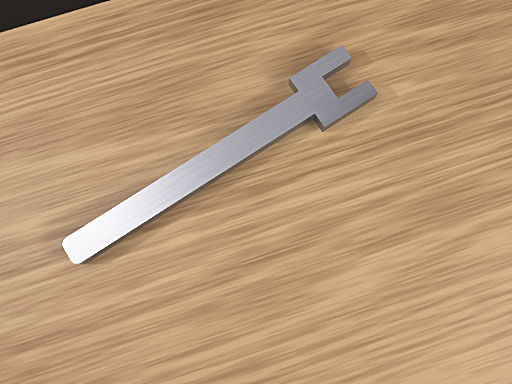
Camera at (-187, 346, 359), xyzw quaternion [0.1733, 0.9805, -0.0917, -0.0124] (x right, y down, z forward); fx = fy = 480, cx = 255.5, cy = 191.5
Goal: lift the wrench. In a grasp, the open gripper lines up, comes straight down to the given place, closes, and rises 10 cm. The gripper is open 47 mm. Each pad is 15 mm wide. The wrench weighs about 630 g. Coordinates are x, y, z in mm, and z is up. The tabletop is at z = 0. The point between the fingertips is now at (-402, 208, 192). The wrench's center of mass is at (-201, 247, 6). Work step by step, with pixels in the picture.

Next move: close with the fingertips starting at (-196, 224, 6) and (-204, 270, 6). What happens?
Open fingertips: (215, 126) and (246, 178)
Their height above the table: 6 mm
Way in: clear.
The fingers overlap it by 6 mm from their tips.
Width at the pads: 21 mm
Once gripped, the pads press on it head-on.
Weight: about 630 g
Center of mass: (232, 151), 1 mm horizontally from the middle of where it's gripped
The pads can hold that.
Answer: It's held firmly, and lifts cleanly.
